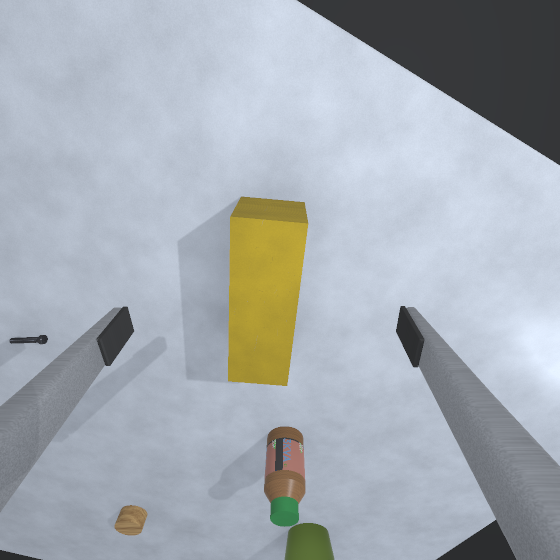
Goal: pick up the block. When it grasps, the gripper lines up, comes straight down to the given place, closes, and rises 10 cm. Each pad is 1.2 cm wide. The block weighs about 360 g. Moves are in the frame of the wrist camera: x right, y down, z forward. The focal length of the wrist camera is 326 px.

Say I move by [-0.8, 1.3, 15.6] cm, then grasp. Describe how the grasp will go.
It's held firmly, and lifts cleanly.

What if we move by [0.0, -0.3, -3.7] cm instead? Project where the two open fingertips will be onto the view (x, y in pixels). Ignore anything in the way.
[71, 325] and [447, 325]

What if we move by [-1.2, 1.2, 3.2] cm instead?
[137, 334] and [348, 335]
